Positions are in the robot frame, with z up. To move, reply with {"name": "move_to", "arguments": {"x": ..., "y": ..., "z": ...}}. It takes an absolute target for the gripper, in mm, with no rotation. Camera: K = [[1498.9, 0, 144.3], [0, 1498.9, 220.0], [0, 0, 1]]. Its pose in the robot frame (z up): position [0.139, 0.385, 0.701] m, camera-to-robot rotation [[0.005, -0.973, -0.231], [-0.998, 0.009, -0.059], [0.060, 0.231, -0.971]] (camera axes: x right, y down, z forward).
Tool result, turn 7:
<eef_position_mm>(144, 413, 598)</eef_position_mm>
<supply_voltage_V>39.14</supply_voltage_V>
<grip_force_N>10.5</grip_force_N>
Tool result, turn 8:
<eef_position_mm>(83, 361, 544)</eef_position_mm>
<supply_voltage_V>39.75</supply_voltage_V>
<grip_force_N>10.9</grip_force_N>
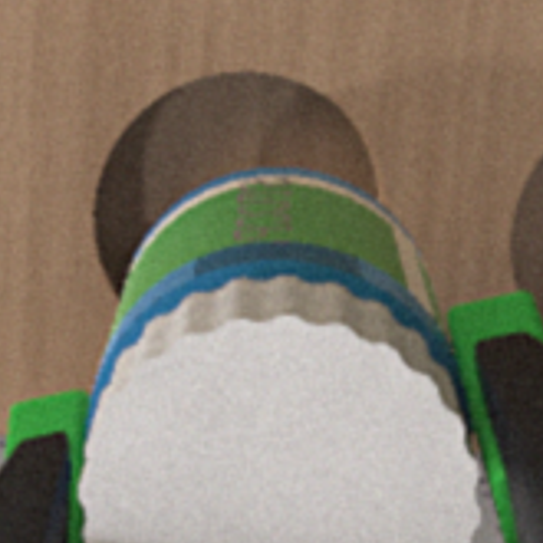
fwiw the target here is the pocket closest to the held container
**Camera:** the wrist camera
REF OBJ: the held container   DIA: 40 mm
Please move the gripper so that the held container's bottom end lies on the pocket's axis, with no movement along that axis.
{"name": "move_to", "arguments": {"x": 89, "y": 363, "z": 544}}
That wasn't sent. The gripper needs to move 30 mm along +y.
{"name": "move_to", "arguments": {"x": 83, "y": 391, "z": 544}}
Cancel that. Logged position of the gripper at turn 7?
(144, 413, 598)
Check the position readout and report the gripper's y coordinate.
361
